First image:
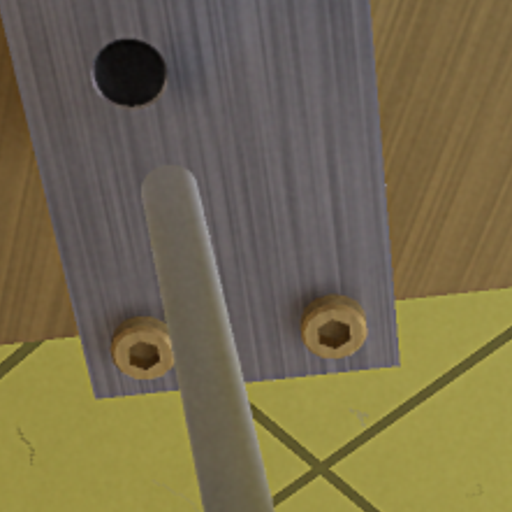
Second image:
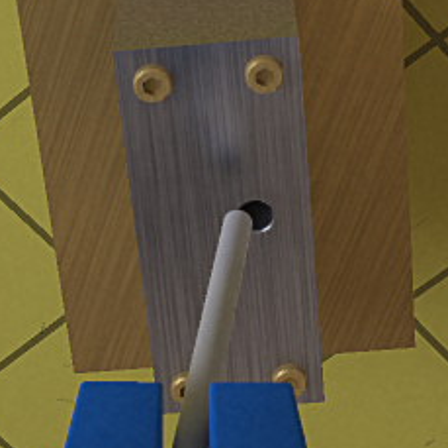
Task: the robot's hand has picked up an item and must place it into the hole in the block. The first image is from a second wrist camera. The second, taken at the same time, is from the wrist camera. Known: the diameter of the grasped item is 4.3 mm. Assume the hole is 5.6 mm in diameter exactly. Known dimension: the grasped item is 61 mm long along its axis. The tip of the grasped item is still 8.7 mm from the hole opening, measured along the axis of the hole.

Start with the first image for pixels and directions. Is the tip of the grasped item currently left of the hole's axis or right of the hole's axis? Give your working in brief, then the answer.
Tip at x=168, y=188, hole at x=129, y=74
Gap along the axis ≈ 8.7 mm
Pushed straight in, it lands at x=171, y=129
Its miss has a component of 45.4 px right
Scale that way ≈ 12.74 px/mm
Offset = 45.4 / 12.74 = 3.6 mm
Answer: right
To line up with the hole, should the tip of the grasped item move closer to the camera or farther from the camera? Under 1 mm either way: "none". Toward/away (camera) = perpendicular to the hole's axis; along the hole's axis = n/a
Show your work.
The first image: tip at x=168, y=188, hole at x=129, y=74
The second image: tip at x=238, y=221, hole at x=255, y=216
Let g be the gap along the axis, d the offset away from the first image's camera, and s the offset to the right in the first image
s ≈ 3.6 mm
In the first image it looks 7.8 mm out along the axis: 0.47 g + 0.88 d - 0.02 s = 7.8
In the second image it looks 0.5 mm out along the axis: 0.54 g - 0.82 d - 0.18 s = 0.5
Solving: g = 8.7 mm, d = 4.3 mm
Answer: closer
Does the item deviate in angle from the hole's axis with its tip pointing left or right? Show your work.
Tip at x=168, y=188
30 mm back along its center line: x=222, y=437
If it were straight, that would be at x=156, y=441
The difference has a component of 65.4 px right
At about 15.44 px/mm, that's 65.4 / 15.44 = 4.2 mm
Its rear end leans asin(4.2 / 30) = 8° that way, so its tip points left
Answer: left
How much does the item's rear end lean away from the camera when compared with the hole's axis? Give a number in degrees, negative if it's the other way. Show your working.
If it were straight, the item would be seen about 32° from end-on
It's seen about 32° from end-on
Its rear end leans 32 - 32 = 0°
Answer: 0
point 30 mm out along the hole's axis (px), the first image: x=111, y=302
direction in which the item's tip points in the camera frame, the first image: [-0.15, -0.72, 0.67]
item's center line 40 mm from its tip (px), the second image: x=201, y=393
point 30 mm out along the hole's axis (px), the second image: x=263, y=335
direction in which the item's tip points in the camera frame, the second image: [0.14, -0.40, 0.91]
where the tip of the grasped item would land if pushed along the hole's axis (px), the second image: x=236, y=190
